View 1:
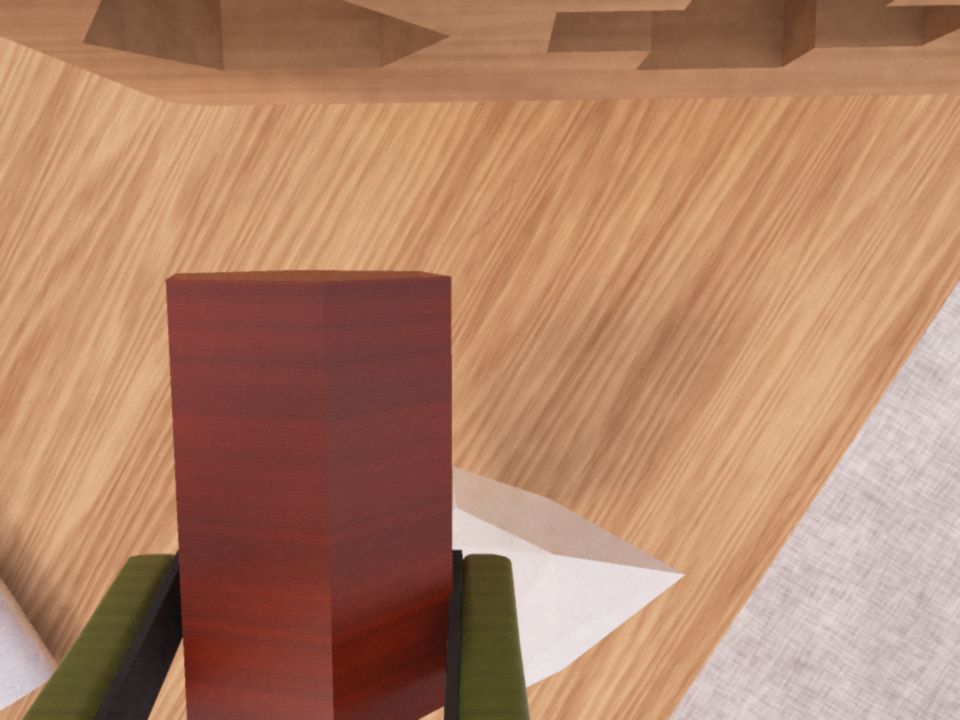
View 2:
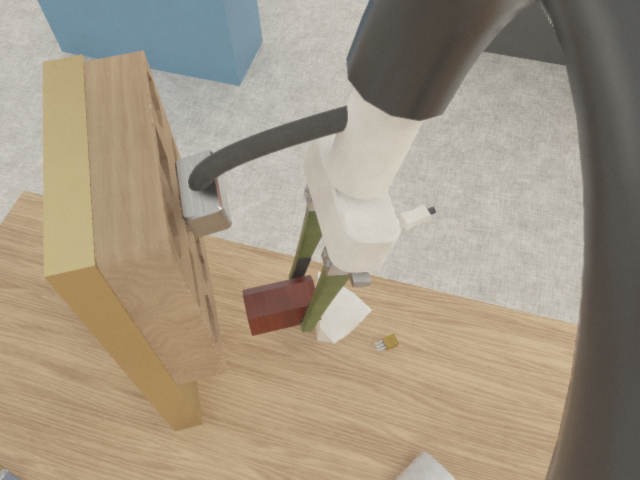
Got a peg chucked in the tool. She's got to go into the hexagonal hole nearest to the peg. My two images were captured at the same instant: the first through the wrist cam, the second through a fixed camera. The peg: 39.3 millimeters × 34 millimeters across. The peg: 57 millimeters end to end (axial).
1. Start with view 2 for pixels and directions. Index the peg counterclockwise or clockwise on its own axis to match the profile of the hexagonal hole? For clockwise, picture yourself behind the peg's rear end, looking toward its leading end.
clockwise
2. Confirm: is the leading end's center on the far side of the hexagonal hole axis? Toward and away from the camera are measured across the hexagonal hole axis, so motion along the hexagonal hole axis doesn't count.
yes
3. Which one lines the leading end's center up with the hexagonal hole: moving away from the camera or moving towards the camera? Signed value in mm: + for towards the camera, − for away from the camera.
8.7
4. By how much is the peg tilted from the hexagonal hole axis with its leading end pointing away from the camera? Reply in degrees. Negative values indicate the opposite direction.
1
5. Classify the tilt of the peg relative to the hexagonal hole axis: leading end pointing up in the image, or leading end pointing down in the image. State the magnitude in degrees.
0 degrees
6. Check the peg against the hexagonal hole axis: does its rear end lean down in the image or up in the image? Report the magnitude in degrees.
0 degrees
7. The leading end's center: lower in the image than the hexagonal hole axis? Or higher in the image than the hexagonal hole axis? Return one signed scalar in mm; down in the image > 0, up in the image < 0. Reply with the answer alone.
2.3
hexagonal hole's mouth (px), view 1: [265, 39]
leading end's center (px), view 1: [307, 274]
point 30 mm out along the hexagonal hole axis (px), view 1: [276, 295]
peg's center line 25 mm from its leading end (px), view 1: [312, 460]
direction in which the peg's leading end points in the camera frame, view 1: [0.00, -0.99, -0.14]
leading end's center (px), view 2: [247, 312]
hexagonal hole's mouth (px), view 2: [211, 318]
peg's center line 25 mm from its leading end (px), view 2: [277, 305]
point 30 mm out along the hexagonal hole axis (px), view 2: [248, 309]
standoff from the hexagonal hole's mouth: 27.9 mm
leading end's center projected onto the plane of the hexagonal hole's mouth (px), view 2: [213, 320]
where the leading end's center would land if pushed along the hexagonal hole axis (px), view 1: [299, 54]
